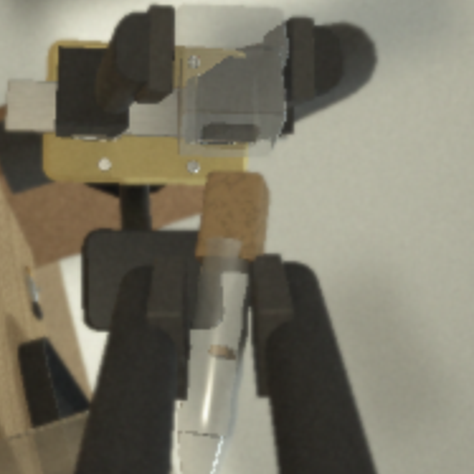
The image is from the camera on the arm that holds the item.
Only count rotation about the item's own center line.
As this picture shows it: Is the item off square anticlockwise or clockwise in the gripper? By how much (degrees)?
anticlockwise, 13.3 deg
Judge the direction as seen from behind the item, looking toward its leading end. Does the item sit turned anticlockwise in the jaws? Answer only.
yes
